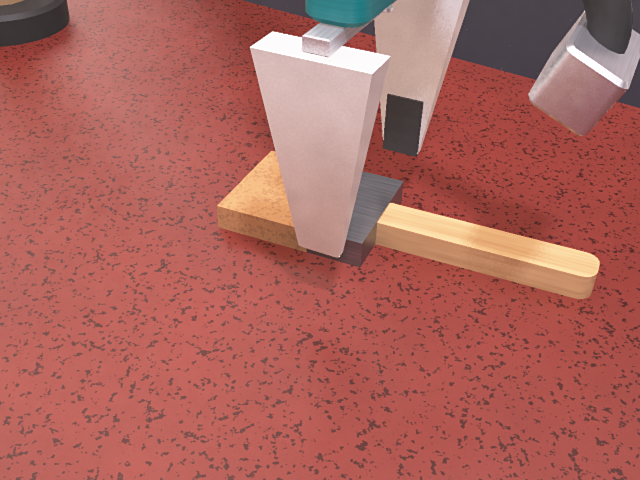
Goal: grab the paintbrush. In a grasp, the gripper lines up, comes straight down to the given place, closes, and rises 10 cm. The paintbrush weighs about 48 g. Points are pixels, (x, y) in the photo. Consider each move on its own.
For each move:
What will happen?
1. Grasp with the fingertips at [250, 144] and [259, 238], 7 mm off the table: It slips out as the fingers close.
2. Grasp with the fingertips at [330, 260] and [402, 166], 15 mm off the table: The fingers miss it, and close on air.
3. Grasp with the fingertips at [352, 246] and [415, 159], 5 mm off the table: A finger hits the paintbrush on the way in.
